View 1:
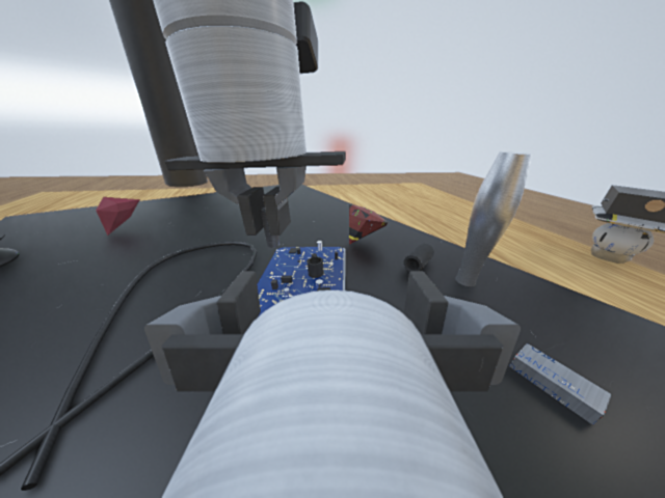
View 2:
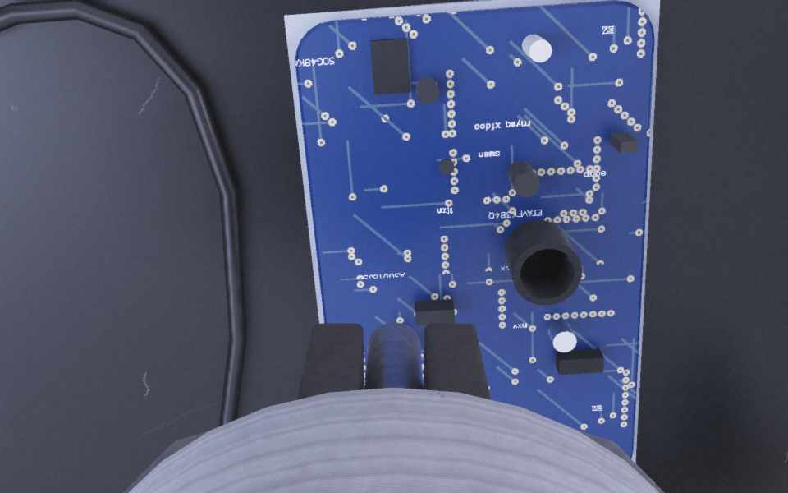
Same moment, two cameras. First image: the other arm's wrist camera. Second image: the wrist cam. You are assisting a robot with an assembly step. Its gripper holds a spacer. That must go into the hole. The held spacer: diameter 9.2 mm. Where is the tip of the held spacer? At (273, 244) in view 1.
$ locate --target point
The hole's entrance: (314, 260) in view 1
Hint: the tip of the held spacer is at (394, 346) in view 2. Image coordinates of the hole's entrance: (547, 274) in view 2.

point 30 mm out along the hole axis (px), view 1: (311, 225)
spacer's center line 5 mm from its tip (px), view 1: (272, 238)
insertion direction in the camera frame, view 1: [0.05, 0.88, 0.47]
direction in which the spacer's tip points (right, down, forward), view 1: [0.04, 0.88, 0.47]
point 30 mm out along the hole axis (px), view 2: (583, 352)
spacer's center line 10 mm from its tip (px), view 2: (394, 376)
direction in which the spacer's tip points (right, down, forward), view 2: [0.00, -0.36, 0.93]
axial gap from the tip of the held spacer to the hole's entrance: 16.6 mm
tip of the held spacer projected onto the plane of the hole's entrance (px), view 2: (394, 304)
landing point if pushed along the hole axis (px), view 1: (277, 263)
